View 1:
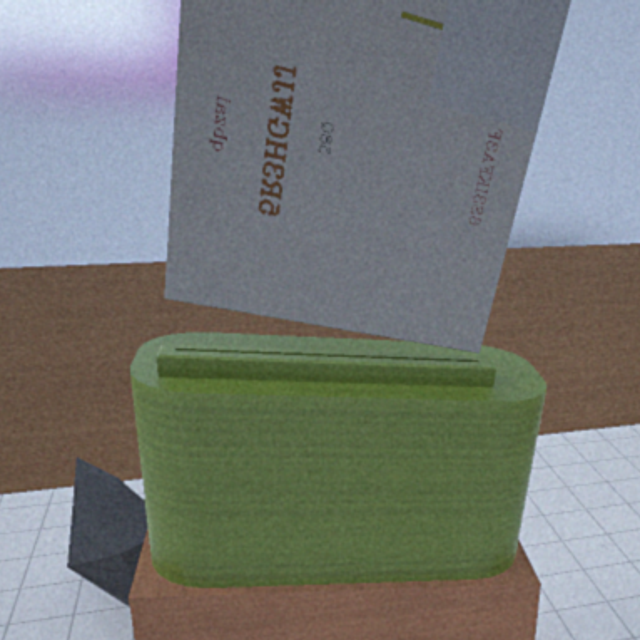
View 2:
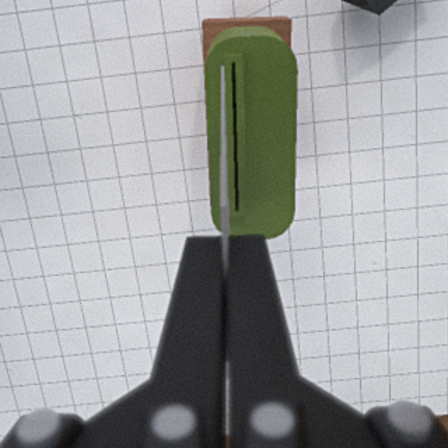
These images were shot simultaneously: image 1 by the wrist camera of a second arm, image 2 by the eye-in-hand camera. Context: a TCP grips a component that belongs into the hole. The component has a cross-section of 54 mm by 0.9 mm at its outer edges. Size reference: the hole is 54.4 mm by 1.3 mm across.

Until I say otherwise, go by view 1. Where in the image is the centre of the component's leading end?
(331, 327)
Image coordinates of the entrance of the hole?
(334, 355)
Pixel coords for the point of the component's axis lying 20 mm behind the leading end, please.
(351, 206)
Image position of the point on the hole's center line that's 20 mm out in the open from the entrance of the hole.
(337, 240)
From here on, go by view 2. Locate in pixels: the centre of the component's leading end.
(225, 143)
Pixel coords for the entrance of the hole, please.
(235, 140)
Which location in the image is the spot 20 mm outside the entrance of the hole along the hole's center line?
(236, 158)
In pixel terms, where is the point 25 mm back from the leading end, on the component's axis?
(225, 178)
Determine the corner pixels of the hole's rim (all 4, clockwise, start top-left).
(231, 65), (235, 65), (238, 208), (235, 208)
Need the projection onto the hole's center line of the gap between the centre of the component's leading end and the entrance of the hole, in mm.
6.2
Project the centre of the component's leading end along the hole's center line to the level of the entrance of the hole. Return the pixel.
(225, 138)
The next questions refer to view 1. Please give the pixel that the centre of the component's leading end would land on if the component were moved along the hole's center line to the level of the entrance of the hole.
(330, 361)
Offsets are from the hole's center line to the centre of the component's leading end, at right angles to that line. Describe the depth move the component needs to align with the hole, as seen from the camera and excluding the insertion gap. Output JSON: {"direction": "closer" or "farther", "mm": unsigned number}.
{"direction": "farther", "mm": 3.5}
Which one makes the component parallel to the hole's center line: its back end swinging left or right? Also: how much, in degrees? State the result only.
7° left
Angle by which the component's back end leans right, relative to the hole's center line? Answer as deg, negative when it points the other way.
+7
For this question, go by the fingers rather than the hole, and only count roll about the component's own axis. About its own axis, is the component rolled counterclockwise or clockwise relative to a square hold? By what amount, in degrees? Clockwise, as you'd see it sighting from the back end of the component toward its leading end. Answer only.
0°
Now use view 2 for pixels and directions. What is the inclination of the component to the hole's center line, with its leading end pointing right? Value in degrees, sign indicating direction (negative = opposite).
0
